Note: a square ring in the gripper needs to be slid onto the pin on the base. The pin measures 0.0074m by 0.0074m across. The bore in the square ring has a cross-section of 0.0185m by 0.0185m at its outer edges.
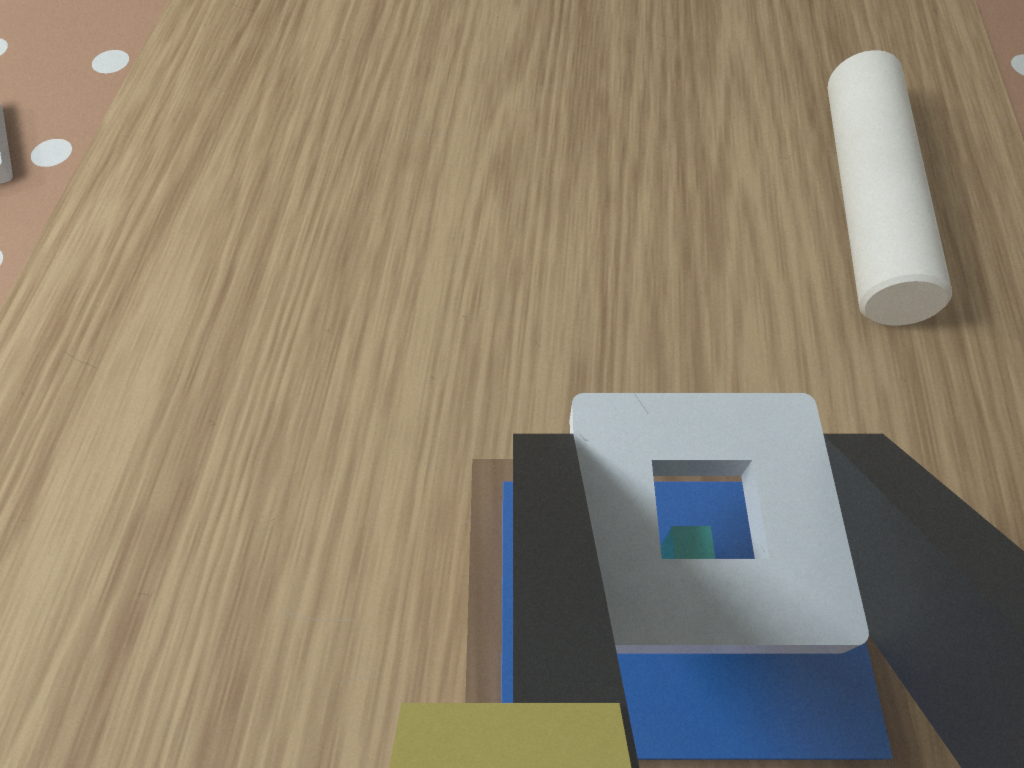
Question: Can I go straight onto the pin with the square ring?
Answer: Yes. It's lined up and straight, so slide it straight on.
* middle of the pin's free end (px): [693, 545]
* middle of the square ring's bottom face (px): [699, 522]
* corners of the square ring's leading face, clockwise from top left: [569, 411], [800, 410], [853, 653], [579, 653]
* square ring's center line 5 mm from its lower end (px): [705, 512]
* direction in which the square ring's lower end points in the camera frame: [0.00, 0.50, 0.87]
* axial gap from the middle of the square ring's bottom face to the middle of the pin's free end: 2.7 mm
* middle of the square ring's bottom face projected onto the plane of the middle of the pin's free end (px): [696, 527]
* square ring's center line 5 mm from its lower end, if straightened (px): [705, 512]
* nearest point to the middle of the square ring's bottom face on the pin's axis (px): [696, 540]
